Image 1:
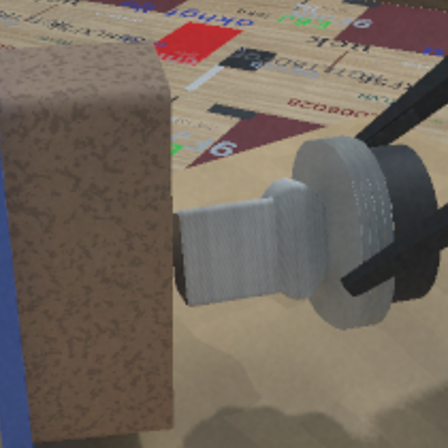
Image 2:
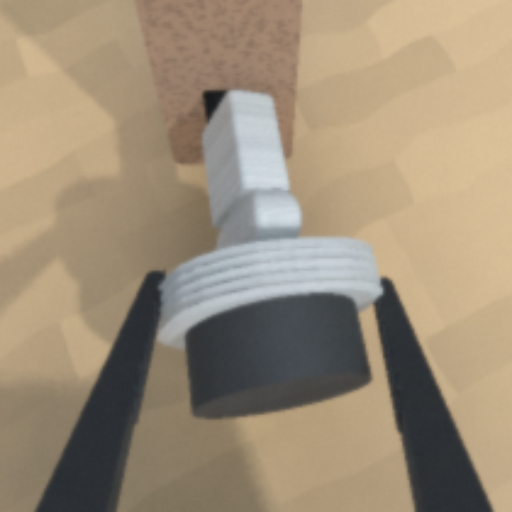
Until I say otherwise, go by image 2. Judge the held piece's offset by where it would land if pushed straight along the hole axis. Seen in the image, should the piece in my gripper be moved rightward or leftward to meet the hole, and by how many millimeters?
Leftward, 2.0 mm
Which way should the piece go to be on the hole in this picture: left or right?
left
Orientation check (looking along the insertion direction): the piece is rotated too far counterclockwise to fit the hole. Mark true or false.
False
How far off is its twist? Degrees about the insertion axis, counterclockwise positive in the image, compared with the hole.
-20
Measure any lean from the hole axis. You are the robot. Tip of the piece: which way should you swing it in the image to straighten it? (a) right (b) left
a
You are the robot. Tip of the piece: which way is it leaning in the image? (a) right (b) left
b
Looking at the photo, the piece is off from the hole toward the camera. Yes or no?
Yes
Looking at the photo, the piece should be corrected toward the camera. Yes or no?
No
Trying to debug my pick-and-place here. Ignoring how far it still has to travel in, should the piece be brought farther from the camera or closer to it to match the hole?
Farther
